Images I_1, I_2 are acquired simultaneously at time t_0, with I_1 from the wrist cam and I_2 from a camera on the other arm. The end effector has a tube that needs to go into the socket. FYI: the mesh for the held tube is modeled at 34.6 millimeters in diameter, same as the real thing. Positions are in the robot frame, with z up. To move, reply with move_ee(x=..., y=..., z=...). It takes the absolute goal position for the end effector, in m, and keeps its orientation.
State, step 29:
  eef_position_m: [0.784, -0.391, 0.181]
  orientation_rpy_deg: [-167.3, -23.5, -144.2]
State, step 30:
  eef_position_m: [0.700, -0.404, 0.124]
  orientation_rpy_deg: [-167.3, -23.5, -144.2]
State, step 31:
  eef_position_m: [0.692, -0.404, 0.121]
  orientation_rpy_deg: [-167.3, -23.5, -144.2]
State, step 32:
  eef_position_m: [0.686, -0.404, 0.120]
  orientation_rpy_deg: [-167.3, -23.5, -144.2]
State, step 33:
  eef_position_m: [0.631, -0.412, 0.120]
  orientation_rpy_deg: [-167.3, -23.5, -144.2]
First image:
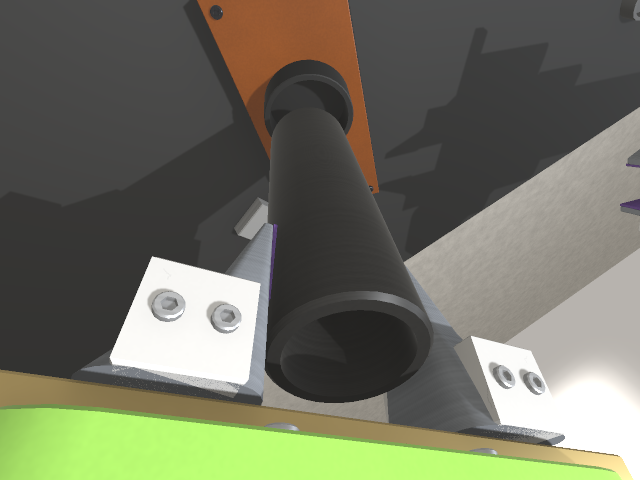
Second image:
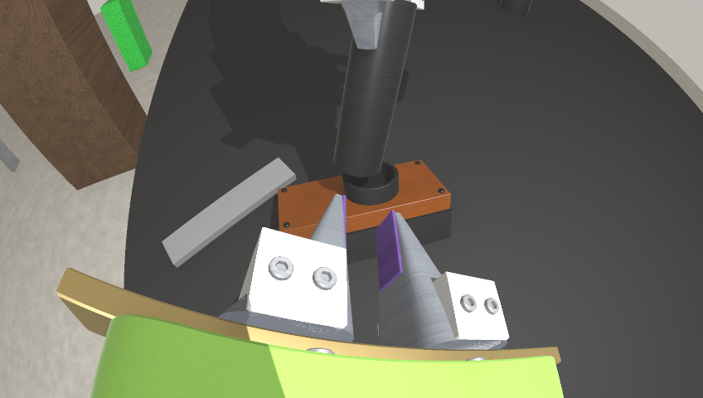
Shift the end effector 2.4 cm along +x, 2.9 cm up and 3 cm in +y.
move_ee(x=0.655, y=-0.382, z=0.149)
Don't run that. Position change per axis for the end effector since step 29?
[-0.153, -0.021, -0.061]
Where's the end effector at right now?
[0.631, -0.412, 0.120]
